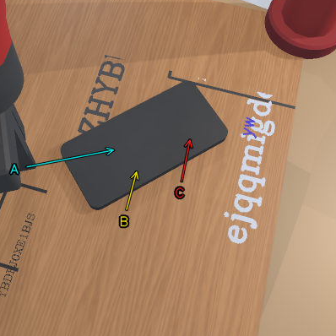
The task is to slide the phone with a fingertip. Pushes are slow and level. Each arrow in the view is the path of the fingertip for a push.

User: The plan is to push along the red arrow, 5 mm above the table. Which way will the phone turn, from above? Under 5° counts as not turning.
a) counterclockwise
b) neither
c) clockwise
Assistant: a
